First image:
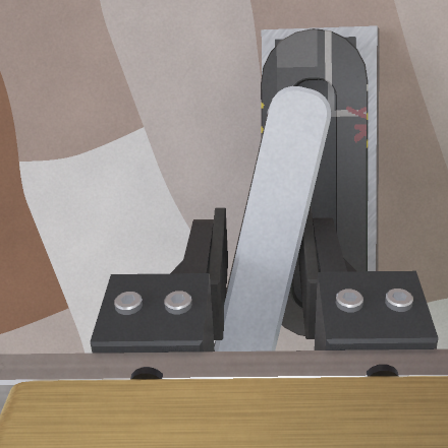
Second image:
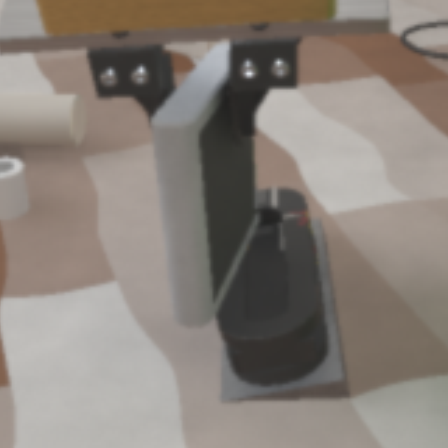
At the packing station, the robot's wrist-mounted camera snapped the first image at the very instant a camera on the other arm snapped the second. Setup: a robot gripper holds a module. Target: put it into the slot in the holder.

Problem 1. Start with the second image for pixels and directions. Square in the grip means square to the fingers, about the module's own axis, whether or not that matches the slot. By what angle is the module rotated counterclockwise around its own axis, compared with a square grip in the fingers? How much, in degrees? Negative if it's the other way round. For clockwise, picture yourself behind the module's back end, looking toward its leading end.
-14

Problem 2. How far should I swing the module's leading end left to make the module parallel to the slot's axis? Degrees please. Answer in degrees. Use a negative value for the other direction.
-10

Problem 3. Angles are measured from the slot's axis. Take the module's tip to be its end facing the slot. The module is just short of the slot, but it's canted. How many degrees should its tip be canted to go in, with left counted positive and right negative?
-10°

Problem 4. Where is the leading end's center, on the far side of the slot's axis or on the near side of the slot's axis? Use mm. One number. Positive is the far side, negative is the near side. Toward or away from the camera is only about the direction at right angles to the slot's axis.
-2.3

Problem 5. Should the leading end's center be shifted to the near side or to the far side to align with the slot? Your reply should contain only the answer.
far side

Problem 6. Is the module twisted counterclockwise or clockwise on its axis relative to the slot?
clockwise
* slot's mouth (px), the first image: (313, 196)
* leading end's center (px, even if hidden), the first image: (265, 211)
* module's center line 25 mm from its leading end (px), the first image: (265, 225)
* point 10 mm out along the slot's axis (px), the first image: (310, 201)
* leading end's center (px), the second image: (219, 267)
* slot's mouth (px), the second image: (264, 257)
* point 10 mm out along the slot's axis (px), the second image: (257, 231)
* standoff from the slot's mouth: 2.2 mm
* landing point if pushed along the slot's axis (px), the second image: (221, 273)
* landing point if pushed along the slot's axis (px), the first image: (266, 210)

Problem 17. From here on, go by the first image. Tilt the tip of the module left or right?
Right

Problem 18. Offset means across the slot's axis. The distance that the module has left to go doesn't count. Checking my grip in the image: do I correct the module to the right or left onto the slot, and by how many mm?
Right, 13.8 mm

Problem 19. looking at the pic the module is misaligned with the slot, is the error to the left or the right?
to the left
